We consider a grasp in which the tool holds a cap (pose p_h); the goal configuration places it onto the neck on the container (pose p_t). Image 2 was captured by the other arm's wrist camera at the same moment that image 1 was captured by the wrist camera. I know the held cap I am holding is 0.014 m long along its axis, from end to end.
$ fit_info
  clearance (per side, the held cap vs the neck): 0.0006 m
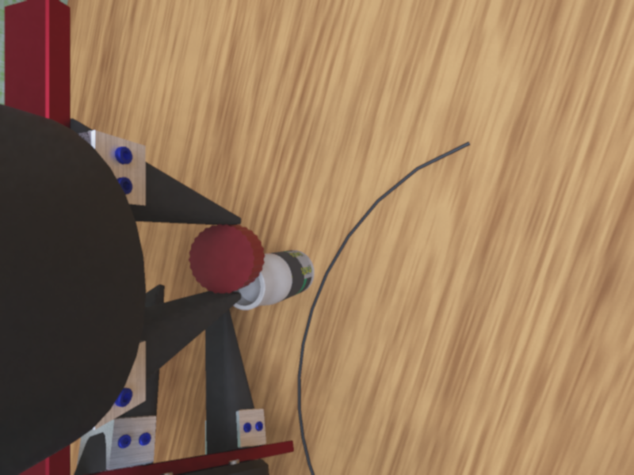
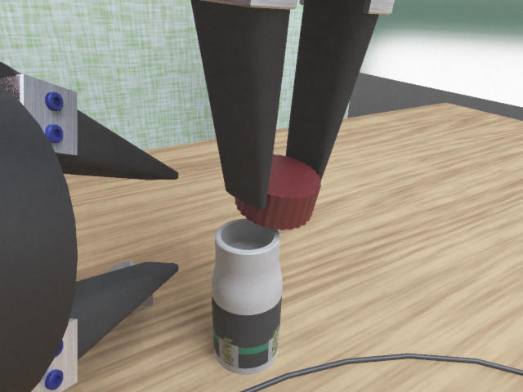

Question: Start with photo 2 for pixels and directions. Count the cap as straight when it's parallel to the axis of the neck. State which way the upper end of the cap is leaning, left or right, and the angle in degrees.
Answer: Right, 9 degrees
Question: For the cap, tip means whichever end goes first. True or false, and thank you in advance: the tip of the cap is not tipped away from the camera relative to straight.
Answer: False
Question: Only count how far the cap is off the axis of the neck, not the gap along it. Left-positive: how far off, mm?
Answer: -10 mm
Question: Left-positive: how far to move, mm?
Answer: 10 mm
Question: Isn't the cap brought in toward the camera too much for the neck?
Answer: No
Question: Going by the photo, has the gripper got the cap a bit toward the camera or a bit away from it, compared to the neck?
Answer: A bit away from the camera, 12 mm.
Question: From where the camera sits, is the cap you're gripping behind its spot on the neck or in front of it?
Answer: Behind
